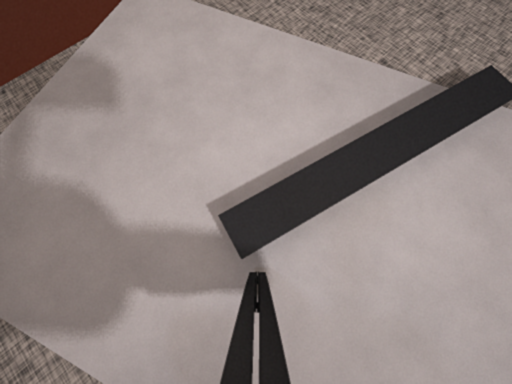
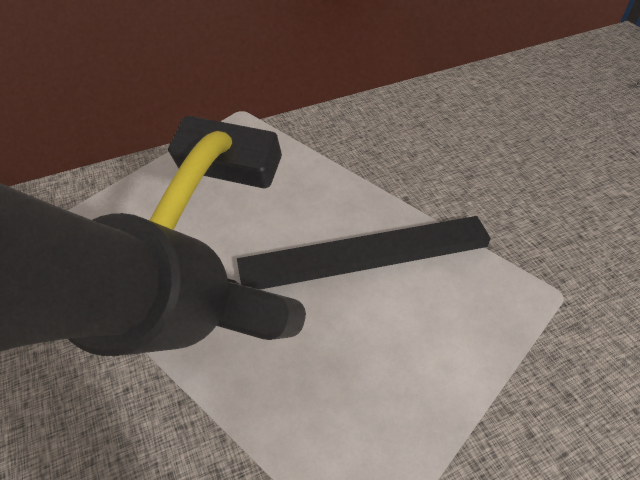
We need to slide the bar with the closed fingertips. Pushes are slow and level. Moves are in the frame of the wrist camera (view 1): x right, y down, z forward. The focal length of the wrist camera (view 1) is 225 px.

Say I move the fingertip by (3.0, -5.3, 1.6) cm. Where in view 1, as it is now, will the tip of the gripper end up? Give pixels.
(300, 191)

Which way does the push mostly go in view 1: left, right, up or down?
up

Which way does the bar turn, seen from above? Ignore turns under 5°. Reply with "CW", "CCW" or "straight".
CW
